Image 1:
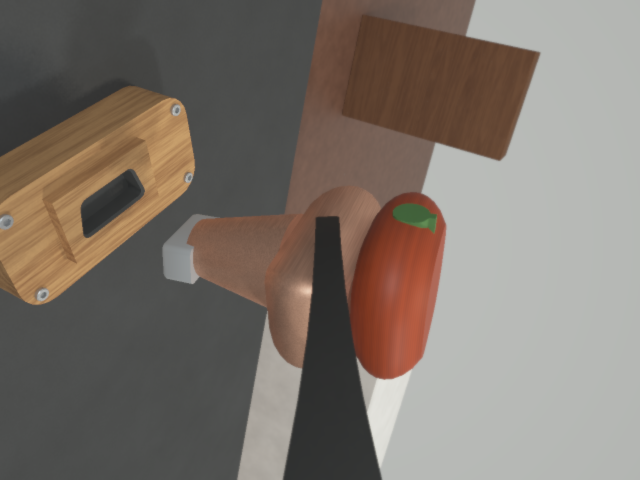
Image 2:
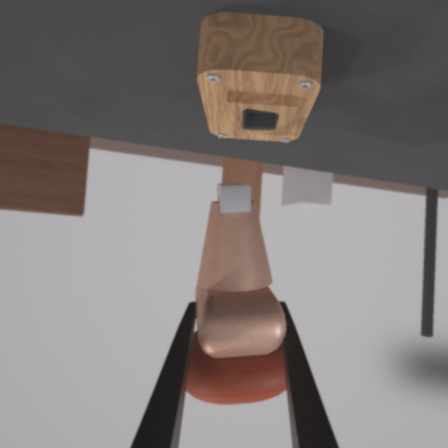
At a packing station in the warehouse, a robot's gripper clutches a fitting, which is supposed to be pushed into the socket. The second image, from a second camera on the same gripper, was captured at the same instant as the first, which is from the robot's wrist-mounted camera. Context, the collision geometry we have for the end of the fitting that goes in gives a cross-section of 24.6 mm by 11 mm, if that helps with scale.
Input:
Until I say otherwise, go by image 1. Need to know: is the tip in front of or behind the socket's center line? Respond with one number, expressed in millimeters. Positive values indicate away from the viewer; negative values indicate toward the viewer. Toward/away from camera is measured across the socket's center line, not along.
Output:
8.3

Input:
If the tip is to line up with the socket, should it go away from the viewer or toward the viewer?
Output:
Toward

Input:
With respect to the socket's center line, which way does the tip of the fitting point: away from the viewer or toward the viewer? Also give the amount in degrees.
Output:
Toward, 3°

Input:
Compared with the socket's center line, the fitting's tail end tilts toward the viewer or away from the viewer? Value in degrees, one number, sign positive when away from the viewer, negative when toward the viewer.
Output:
3

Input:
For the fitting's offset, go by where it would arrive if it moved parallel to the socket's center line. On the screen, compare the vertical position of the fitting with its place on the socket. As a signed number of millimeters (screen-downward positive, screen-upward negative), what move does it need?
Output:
-3.5 mm

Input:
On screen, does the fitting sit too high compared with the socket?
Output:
No

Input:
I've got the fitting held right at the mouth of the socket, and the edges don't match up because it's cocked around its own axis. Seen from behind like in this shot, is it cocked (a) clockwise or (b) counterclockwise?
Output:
a

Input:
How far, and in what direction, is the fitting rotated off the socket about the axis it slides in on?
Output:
7 degrees clockwise

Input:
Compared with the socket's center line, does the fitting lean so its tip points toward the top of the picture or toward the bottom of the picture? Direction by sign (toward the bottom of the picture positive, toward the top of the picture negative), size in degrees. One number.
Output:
11

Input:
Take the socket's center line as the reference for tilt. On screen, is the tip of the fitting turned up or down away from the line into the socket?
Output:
down
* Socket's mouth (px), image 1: (112, 200)
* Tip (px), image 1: (181, 242)
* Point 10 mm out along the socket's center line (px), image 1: (136, 210)
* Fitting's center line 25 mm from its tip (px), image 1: (254, 256)
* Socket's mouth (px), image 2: (260, 121)
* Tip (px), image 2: (233, 184)
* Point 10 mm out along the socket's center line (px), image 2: (258, 147)
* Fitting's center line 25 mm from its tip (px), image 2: (234, 249)
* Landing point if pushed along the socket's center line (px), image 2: (237, 121)
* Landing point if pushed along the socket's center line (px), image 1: (123, 217)

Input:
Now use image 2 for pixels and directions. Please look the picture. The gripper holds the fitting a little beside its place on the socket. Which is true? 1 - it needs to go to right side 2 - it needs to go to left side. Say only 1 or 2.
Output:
1
